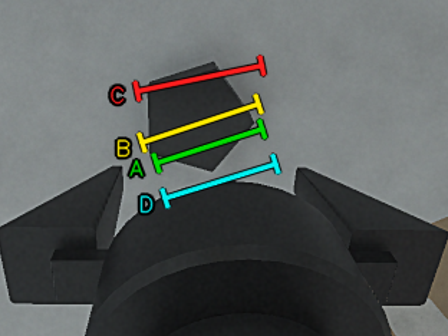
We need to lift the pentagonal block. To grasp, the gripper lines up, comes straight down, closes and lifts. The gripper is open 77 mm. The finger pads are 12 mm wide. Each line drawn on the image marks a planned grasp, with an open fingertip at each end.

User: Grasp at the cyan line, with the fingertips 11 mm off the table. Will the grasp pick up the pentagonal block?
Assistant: No
